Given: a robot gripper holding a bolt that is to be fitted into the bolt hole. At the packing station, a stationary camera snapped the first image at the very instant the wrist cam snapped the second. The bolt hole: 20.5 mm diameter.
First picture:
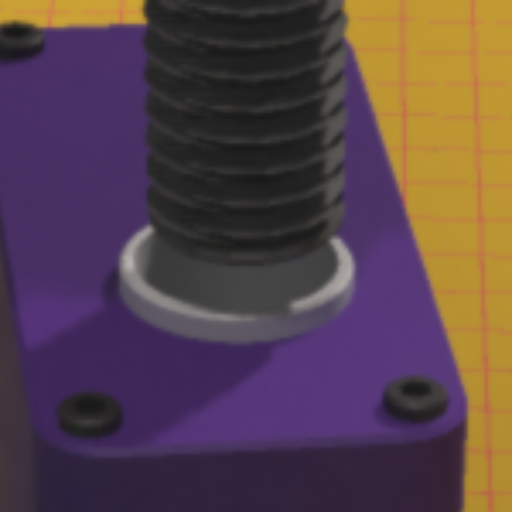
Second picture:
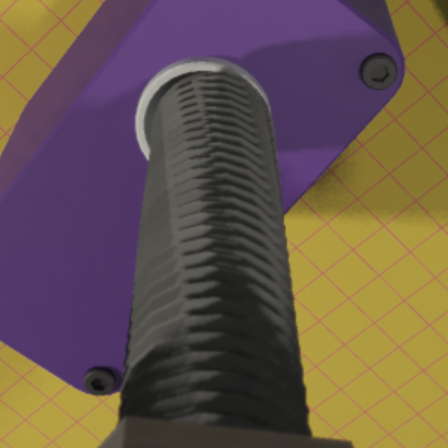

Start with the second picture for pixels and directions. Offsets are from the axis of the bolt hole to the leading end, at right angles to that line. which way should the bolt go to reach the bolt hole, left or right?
left
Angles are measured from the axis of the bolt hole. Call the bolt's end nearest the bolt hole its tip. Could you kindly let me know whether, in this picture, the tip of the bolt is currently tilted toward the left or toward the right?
The tip is tilted toward the left.
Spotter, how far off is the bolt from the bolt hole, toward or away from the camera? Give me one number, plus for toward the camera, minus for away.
+3.3 mm
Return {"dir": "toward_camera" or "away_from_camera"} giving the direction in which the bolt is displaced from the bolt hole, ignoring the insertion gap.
{"dir": "toward_camera"}
